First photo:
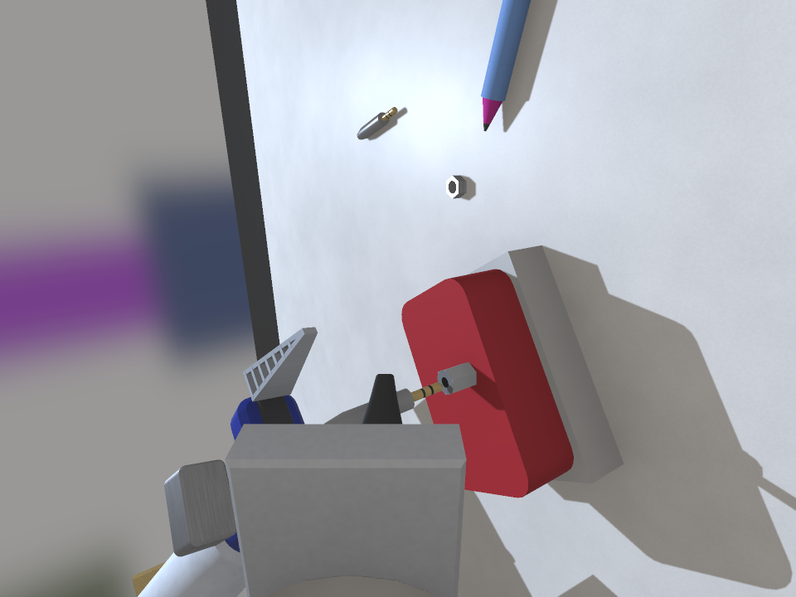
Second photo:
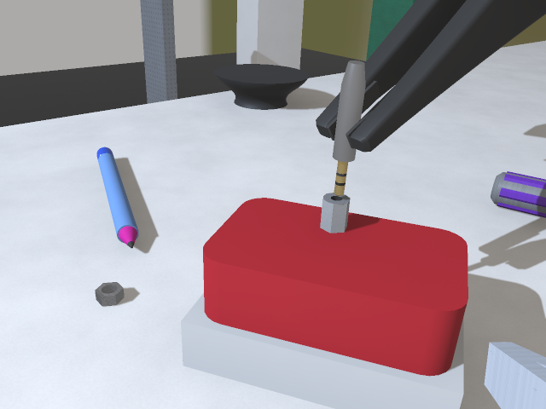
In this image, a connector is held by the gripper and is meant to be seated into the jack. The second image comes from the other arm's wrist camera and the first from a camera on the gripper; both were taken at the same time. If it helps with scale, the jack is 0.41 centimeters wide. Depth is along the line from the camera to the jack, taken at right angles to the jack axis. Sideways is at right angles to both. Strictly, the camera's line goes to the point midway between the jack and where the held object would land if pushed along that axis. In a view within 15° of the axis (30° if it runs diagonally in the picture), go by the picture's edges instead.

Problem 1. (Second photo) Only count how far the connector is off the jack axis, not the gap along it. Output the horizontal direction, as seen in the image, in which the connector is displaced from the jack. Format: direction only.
right
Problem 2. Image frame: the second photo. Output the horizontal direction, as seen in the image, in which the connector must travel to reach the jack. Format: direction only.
left
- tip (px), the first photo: (440, 386)
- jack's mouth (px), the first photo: (445, 382)
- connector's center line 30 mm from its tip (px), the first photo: (368, 414)
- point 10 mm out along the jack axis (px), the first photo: (423, 390)
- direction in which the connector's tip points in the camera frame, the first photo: [0.85, -0.22, 0.47]
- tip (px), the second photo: (338, 194)
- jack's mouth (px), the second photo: (336, 198)
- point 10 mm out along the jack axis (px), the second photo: (339, 172)
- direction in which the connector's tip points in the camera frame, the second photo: [-0.07, 0.88, 0.48]
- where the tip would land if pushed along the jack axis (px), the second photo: (338, 199)
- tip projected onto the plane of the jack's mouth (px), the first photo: (444, 384)
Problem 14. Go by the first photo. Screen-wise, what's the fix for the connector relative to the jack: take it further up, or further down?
Take it further up on the screen.
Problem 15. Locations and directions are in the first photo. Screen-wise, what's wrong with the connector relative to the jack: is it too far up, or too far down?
It's too far down on the screen.
